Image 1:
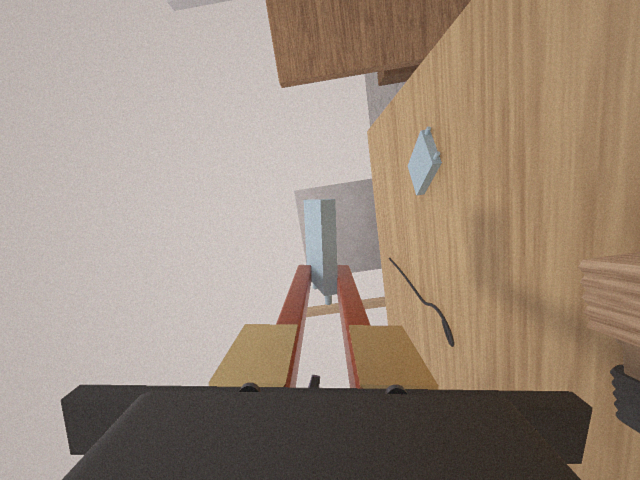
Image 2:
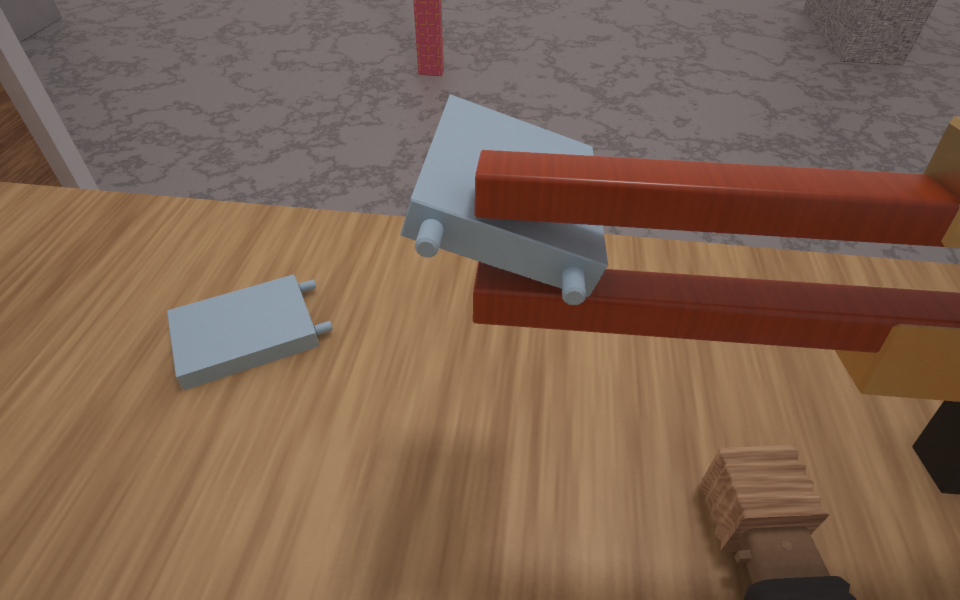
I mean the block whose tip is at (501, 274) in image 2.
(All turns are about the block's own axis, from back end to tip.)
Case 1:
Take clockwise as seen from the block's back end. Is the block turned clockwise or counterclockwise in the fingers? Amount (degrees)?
18° counterclockwise
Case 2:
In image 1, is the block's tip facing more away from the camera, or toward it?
away
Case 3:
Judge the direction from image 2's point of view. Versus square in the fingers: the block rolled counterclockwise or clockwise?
clockwise
